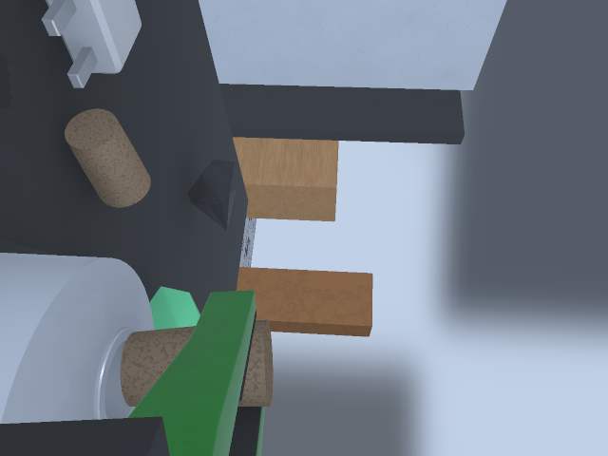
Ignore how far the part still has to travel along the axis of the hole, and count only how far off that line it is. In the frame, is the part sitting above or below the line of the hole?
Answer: Above
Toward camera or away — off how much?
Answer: 3.1 mm away from the camera.
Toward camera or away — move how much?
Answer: 3.1 mm toward the camera.
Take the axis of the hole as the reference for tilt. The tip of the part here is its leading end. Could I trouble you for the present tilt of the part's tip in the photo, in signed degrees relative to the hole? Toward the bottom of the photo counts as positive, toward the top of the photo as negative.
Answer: +5.9°
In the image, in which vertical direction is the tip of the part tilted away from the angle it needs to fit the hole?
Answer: Down
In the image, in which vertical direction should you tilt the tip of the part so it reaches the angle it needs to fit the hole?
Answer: Up
